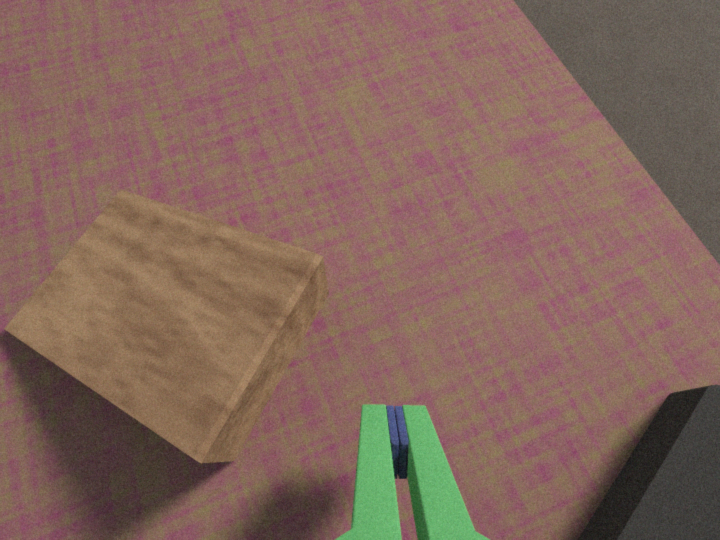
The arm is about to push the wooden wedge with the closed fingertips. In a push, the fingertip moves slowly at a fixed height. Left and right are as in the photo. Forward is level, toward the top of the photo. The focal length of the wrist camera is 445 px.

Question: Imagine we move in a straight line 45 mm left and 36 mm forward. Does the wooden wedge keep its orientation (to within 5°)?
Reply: No

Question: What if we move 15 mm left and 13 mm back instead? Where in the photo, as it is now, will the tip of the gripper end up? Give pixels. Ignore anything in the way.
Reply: (335, 477)

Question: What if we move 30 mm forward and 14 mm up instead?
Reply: (394, 294)

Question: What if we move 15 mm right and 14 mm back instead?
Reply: (455, 480)
